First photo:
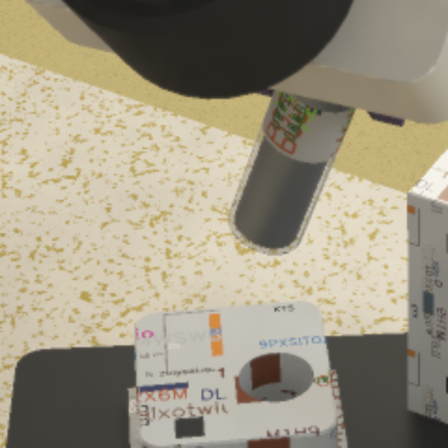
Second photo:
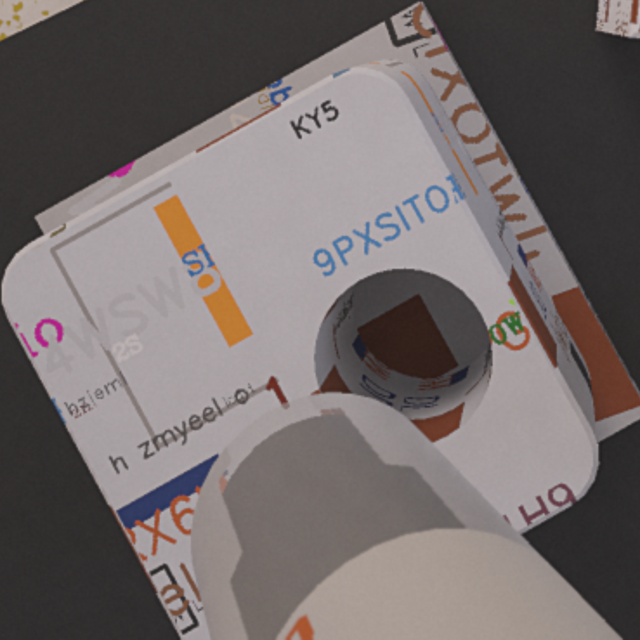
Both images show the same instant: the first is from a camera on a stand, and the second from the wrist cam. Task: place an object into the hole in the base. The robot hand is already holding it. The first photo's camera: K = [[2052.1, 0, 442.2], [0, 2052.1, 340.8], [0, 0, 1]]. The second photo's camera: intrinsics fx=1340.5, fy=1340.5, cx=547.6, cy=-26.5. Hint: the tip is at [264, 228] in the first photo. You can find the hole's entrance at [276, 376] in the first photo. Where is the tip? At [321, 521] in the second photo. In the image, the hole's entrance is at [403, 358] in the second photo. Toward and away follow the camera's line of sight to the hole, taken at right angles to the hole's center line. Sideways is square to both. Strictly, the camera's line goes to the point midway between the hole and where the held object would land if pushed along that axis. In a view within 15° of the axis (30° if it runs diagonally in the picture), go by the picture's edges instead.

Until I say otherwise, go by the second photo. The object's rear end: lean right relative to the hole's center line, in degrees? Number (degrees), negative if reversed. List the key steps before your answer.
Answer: Tip at [321, 521]
20 mm back along its center line: [365, 599]
If it were straight, that would be at [280, 613]
The difference has a component of 72.4 px right
At about 12.29 px/mm, that's 72.4 / 12.29 = 5.9 mm
Its rear end leans asin(5.9 / 20) = 17° that way, so its tip points left
Answer: 17
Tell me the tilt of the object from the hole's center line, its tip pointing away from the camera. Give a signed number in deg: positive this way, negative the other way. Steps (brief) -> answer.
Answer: Tip at [321, 521]
20 mm back along its center line: [365, 599]
If it were straight, that would be at [280, 613]
The difference has a component of 41.1 px toward the camera
At about 12.47 px/mm, that's 41.1 / 12.47 = 3.3 mm
Its rear end leans asin(3.3 / 20) = 9° that way, so its tip points away from the camera
Answer: 9
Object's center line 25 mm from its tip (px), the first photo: [286, 172]
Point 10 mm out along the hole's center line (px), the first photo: [274, 354]
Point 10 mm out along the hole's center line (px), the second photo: [395, 377]
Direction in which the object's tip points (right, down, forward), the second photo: [-0.34, 0.06, 0.94]
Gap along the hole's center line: 62.1 mm
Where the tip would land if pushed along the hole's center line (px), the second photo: [395, 358]
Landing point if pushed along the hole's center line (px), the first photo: [273, 375]
